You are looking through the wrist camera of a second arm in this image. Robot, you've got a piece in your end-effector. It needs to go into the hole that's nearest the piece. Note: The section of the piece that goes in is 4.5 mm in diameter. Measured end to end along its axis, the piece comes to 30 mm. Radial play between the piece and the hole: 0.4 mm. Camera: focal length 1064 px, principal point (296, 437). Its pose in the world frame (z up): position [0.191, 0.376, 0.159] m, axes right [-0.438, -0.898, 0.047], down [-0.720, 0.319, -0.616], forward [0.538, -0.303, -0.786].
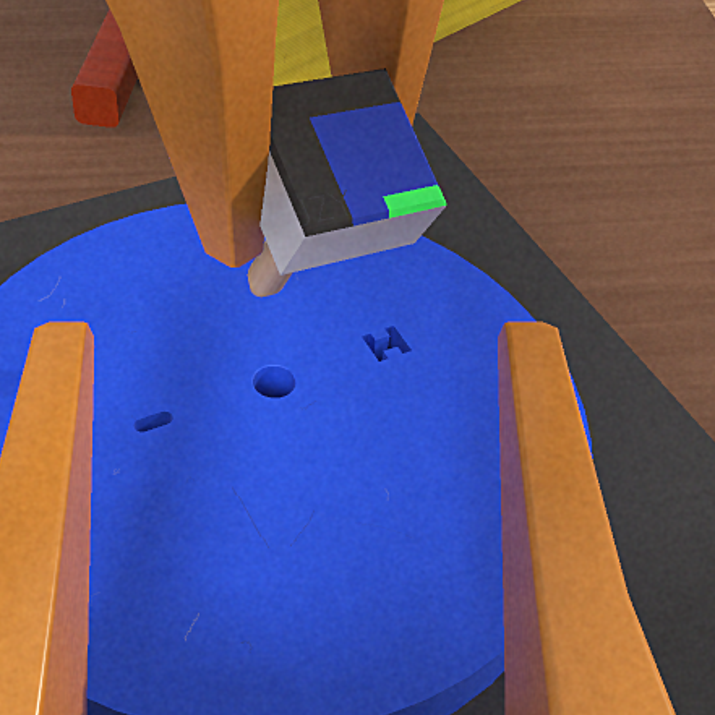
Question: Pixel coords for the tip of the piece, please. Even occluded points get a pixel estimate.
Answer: (259, 287)
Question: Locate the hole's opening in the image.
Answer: (274, 381)
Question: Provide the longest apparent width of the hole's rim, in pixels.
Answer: 42 px
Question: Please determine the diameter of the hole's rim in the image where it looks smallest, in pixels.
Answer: 32 px
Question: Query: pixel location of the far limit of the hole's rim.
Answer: (274, 365)
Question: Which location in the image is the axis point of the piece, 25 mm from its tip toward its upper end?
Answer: (331, 174)
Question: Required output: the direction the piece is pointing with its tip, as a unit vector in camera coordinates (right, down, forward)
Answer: [-0.30, 0.31, 0.90]
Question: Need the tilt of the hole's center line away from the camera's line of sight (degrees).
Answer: 41 degrees
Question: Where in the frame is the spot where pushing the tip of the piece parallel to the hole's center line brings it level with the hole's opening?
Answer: (257, 365)
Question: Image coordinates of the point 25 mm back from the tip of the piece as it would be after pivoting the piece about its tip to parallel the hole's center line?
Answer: (264, 103)
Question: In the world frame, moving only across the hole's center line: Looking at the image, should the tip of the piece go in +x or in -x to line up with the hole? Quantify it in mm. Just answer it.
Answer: -x, 3 mm
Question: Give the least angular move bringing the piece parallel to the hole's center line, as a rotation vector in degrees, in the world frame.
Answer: [-6, 23, 0]
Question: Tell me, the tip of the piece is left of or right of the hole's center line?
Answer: left
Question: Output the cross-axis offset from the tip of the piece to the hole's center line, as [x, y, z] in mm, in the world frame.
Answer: [-3.2, -0.8, 0.0]
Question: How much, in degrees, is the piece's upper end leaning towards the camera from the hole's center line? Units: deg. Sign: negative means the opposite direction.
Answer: +19
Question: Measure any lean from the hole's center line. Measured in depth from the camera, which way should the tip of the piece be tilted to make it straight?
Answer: Toward the camera
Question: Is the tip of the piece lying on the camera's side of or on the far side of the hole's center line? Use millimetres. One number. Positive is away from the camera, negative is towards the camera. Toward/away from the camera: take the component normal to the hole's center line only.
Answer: +2
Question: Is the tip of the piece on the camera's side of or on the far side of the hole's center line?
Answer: far side
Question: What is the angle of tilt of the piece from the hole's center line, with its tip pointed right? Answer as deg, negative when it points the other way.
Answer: -15
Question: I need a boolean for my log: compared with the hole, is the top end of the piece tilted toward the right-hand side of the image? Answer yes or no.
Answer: yes
